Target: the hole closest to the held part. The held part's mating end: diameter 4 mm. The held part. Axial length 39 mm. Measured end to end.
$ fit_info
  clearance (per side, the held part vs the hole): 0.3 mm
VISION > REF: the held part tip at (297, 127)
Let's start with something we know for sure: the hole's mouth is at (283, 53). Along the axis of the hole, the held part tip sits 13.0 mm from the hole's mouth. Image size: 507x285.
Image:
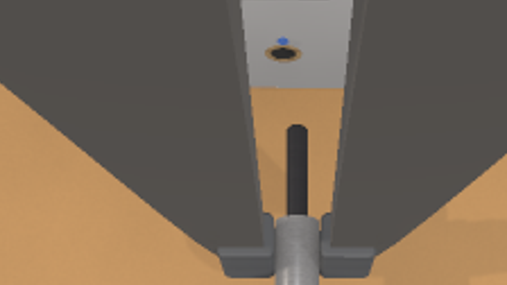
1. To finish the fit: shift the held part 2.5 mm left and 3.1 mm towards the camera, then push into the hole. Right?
Yes. It's already straight, so go ahead.
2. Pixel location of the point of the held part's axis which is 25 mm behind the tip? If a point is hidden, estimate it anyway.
(297, 259)
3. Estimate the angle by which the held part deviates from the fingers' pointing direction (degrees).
90.0°
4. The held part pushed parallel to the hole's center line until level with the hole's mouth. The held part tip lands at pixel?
(297, 61)
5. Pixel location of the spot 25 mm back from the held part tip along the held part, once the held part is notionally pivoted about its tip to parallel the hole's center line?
(297, 259)
